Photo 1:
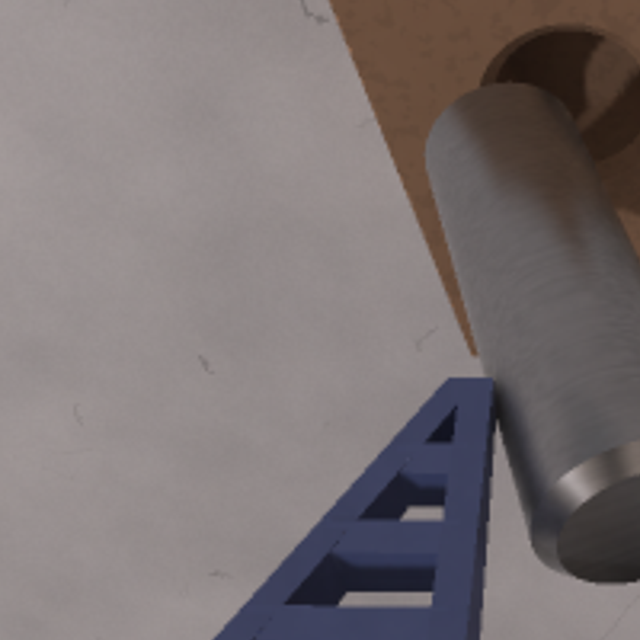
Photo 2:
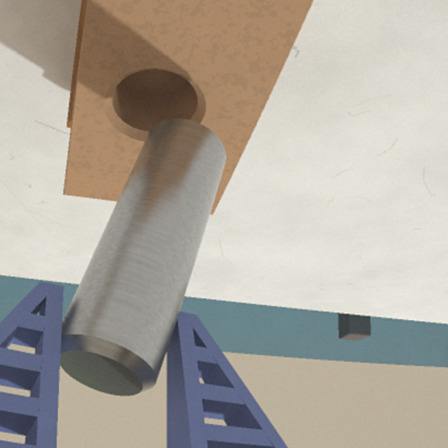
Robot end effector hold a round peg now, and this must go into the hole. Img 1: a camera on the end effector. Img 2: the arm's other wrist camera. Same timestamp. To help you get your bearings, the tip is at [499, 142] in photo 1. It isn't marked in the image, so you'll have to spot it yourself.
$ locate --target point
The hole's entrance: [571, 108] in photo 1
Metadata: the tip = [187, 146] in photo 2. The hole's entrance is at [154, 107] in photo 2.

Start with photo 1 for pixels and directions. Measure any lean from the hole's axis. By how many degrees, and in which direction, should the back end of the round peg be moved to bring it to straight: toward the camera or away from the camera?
2.9°, away from the camera

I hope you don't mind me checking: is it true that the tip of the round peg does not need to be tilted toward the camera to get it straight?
No

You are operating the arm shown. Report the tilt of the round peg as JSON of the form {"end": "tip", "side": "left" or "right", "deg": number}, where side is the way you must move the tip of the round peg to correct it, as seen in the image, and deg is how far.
{"end": "tip", "side": "right", "deg": 16.1}

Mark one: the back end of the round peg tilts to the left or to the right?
right

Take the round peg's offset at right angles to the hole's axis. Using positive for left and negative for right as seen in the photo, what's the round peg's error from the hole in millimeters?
+9.2 mm

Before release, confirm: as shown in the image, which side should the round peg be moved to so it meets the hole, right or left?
Right
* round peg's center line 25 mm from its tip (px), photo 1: [543, 261]
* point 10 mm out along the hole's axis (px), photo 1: [569, 151]
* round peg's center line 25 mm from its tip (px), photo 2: [160, 218]
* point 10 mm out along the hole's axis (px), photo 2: [154, 135]
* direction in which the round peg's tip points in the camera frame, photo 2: [0.33, -0.77, 0.55]
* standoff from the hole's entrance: 9.5 mm
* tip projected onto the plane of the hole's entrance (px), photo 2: [186, 120]
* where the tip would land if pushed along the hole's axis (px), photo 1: [504, 102]

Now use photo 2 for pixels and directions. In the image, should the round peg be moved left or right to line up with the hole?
Left

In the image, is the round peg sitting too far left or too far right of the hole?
Right

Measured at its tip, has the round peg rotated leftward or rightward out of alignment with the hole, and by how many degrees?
Rightward, 15.2°

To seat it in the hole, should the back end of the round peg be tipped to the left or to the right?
right
